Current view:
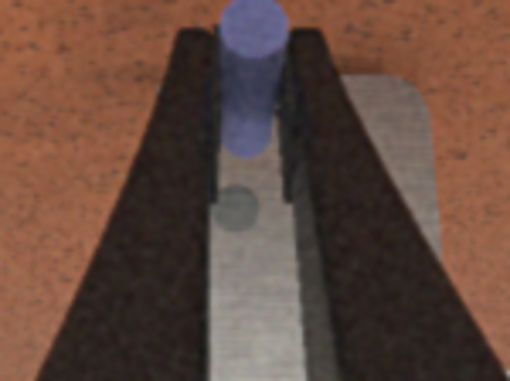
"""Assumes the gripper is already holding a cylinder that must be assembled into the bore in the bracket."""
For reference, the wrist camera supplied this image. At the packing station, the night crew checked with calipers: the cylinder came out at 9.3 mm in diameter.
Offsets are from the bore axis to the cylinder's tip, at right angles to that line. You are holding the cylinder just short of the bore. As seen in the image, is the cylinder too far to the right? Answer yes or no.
Yes
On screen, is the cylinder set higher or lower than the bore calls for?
higher
